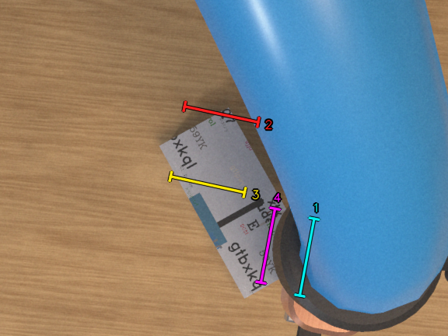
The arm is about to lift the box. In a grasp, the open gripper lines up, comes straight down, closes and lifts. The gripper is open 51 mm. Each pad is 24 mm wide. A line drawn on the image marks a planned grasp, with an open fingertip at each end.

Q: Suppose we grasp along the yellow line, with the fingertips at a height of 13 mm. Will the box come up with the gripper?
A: No
